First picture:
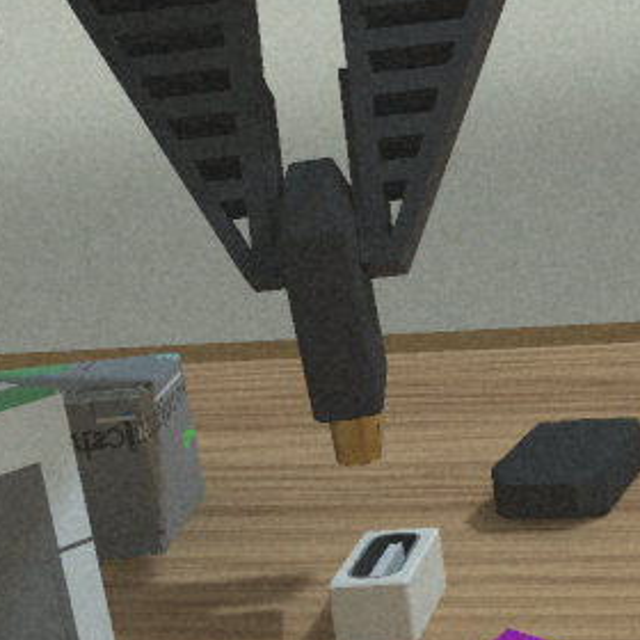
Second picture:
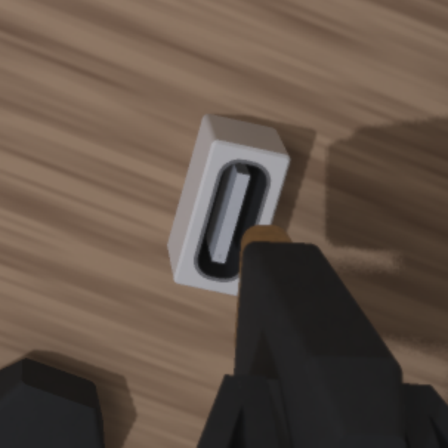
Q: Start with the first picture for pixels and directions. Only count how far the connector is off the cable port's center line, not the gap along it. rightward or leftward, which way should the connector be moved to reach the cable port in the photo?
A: rightward

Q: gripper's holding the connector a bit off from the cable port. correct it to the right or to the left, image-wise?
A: to the right

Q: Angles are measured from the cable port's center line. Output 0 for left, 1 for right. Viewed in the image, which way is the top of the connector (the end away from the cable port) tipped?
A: 0

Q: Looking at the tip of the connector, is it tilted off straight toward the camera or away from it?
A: Away

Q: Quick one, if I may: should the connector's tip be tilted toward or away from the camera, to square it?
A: Toward

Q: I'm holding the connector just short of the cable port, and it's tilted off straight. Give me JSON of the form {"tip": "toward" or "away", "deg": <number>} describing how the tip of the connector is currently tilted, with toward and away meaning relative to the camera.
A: {"tip": "away", "deg": 7.3}

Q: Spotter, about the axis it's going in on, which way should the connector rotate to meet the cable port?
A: Clockwise

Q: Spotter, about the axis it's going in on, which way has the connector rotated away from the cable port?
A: Counterclockwise
